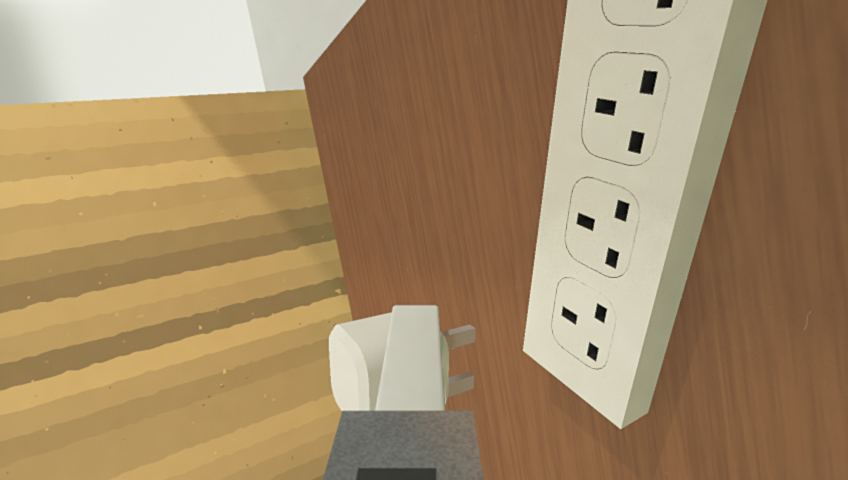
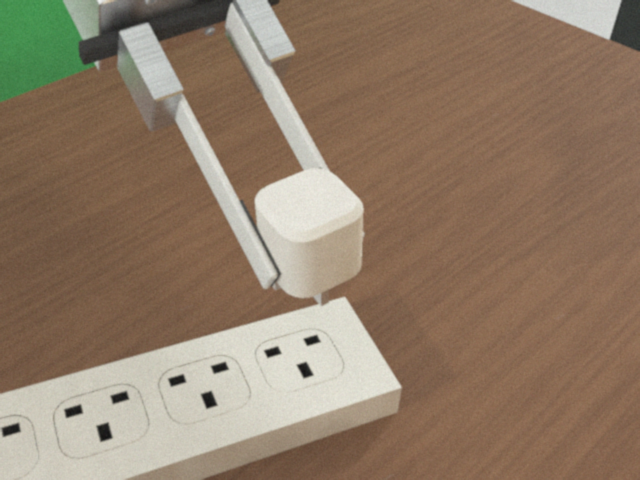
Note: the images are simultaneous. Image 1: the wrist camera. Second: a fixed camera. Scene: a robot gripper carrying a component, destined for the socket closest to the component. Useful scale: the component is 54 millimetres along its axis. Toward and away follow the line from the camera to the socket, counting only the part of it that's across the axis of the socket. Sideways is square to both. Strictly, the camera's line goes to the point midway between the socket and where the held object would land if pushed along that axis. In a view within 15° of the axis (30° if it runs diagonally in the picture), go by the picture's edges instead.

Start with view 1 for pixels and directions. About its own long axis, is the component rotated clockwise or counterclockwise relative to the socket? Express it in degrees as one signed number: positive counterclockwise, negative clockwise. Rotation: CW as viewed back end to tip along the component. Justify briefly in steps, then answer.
Across its tip, its midline runs from [459, 375] to [460, 317]
Matched to the socket, that would run from [456, 373] to [463, 320]
So it's rolled about 9° counterclockwise
=> 9
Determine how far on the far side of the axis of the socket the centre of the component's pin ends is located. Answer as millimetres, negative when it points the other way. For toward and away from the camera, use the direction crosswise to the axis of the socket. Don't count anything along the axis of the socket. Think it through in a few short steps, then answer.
View 1: tip at [460, 347], socket at [580, 322]
View 2: tip at [311, 288], socket at [299, 359]
Let g be the gap along the axis, d the offset away from view 1's camera, and s the offset downward in view 1
s ≈ -9.8 mm
In view 1 it looks 51.5 mm out along the axis: 0.73 g + 0.68 d + 0.02 s = 51.5
In view 2 it looks 4.1 mm across the axis (right is positive): 0.94 d + 0.35 s = 4.1
Solving: g = 63.4 mm, d = 8.0 mm
=> 8.0
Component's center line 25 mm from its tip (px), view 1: [410, 361]
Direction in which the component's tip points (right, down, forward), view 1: [0.87, -0.13, 0.48]
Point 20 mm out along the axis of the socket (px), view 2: [300, 333]
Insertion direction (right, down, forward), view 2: [-0.04, 0.75, 0.66]
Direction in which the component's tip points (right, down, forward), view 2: [0.01, 0.71, 0.70]
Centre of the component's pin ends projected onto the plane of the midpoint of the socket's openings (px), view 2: [306, 378]
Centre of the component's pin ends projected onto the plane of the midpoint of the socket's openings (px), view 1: [561, 308]
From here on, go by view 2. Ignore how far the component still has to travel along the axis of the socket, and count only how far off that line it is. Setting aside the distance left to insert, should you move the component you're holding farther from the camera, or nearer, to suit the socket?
Farther
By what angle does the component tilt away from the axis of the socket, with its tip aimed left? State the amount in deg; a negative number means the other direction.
-3
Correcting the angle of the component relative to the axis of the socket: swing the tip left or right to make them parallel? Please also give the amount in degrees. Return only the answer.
3° left
